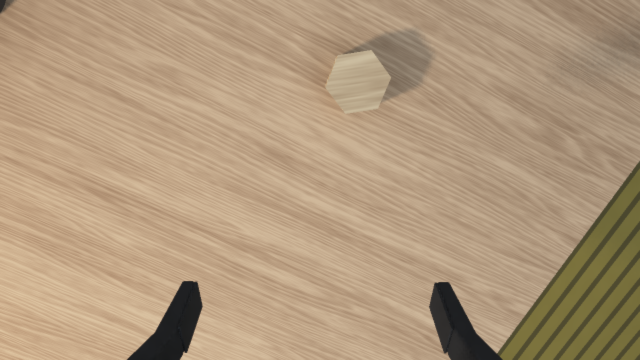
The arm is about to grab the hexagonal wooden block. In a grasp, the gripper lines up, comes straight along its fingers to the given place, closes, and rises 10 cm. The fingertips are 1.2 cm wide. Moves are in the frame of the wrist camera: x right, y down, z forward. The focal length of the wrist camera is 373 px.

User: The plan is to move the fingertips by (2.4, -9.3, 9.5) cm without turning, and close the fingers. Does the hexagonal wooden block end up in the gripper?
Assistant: Yes

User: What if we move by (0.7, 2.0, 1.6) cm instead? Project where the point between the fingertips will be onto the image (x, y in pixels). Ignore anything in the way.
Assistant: (333, 332)

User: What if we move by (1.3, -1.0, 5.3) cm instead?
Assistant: (343, 240)

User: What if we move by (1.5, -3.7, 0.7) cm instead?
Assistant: (356, 189)

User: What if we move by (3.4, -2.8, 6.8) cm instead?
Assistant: (381, 203)
